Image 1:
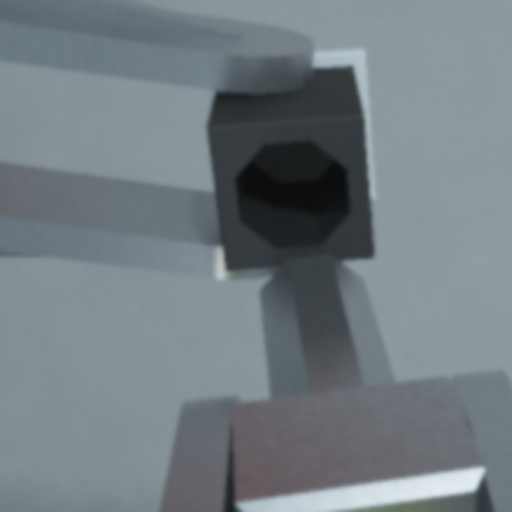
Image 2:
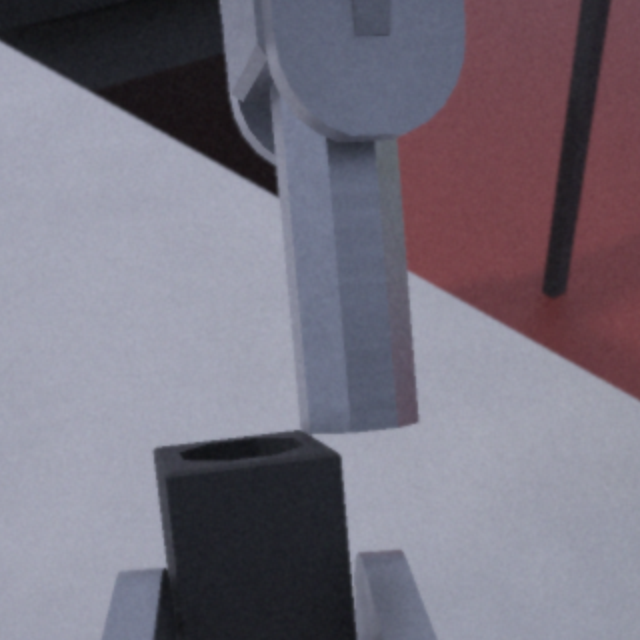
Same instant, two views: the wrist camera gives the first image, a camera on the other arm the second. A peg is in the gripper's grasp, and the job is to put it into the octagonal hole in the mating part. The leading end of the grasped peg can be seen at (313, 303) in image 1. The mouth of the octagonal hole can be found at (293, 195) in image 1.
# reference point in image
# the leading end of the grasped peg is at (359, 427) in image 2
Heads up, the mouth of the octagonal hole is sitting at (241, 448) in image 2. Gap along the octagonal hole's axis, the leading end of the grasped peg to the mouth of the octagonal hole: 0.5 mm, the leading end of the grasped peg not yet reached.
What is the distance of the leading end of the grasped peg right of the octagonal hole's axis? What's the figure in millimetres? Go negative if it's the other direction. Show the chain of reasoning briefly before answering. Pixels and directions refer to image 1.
Tip at (313, 303), octagonal hole at (293, 195)
Gap along the axis ≈ 0.5 mm
Pushed straight in, it lands at (313, 301)
Its miss has a component of 17.4 px right
Scale that way ≈ 9.58 px/mm
Offset = 17.4 / 9.58 = 1.8 mm
Answer: 1.8

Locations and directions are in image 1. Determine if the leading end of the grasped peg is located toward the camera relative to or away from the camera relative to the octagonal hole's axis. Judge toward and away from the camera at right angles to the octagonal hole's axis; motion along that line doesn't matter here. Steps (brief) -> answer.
Image 1: tip at (313, 303), octagonal hole at (293, 195)
Image 2: tip at (359, 427), octagonal hole at (241, 448)
Let g be the gap along the axis, d the offset away from image 1's camera, and s the offset to the right in image 1
s ≈ 1.8 mm
In image 1 it looks 11.6 mm out along the axis: 0.32 g + 0.95 d - 0.02 s = 11.6
In image 2 it looks 1.0 mm out along the axis: 0.99 g + 0.01 d + 0.16 s = 1.0
Solving: g = 0.6 mm, d = 12.0 mm
Answer: away
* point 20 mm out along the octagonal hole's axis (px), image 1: (293, 268)
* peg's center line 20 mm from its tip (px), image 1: (331, 393)
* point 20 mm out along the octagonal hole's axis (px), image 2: (219, 237)
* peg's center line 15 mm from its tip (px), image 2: (346, 275)
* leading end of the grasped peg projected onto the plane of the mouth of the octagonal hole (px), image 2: (359, 432)
